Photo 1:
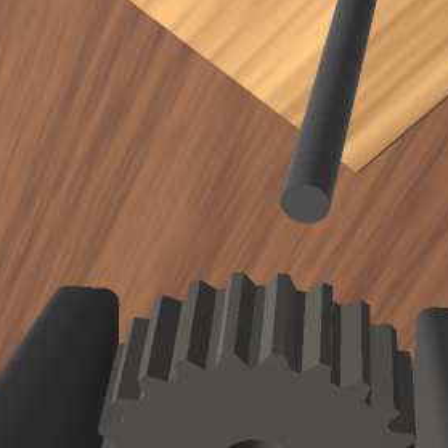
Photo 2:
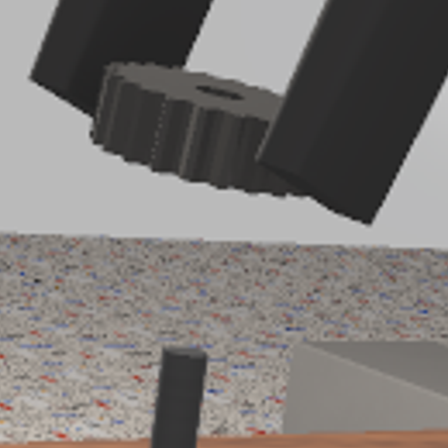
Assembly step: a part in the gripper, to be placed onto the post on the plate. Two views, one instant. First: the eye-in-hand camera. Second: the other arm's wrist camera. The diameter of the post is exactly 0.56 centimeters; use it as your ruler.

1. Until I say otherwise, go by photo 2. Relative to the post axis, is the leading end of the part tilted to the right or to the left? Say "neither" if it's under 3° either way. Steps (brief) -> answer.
Leading end at [204, 162]
10 mm back along its center line: [224, 80]
If it were straight, that would be at [215, 78]
The difference has a component of 8.8 px to the right
At about 8.6 px/mm, that's 8.8 / 8.6 = 1.0 mm
Its tail end leans asin(1.0 / 10) = 6° that way, so its leading end points to the left
=> Left

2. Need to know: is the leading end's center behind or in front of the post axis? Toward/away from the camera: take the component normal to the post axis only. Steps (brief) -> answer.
Photo 2: leading end at [204, 162], post at [185, 351]
Photo 1: leading end at [264, 380], post at [305, 204]
Let g be the gap along the axis, d the offset away from photo 2's camera, and s the offset to the right in photo 2
s ≈ -0.6 mm
In photo 2 it looks 22.0 mm out along the axis: 0.98 g + 0.19 d = 22.0
In photo 1 it looks 0.4 mm across the axis (right is positive): -0.68 d + 0.74 s = 0.4
Solving: g = 22.7 mm, d = -1.2 mm
=> In front

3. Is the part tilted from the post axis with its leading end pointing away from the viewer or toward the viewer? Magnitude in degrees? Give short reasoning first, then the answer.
If it were straight, the part would be seen about 85° from end-on
It's seen about 80° from end-on
Its tail end leans 85 - 80 = 5° toward the viewer, so its leading end points away from the viewer
=> Away, 5°

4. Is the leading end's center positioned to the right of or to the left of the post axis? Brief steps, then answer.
Leading end at [204, 162], post at [185, 351]
Gap along the axis ≈ 22.6 mm
Pushed straight on, it lands at [180, 352]
Its miss has a component of 5.2 px to the left
Scale that way ≈ 8.46 px/mm
Offset = 5.2 / 8.46 = 0.6 mm
=> Left

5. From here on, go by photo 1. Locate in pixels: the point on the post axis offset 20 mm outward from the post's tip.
[268, 347]

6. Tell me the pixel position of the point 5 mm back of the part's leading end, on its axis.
[260, 427]

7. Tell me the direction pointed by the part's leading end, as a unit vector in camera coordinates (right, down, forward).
[0.03, -0.51, 0.86]

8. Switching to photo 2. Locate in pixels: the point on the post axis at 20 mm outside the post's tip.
[207, 184]

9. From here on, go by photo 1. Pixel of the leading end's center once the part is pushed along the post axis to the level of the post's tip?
[306, 213]

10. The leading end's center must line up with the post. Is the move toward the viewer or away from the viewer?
Toward

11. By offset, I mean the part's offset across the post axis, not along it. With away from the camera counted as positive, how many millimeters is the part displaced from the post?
1.3 mm
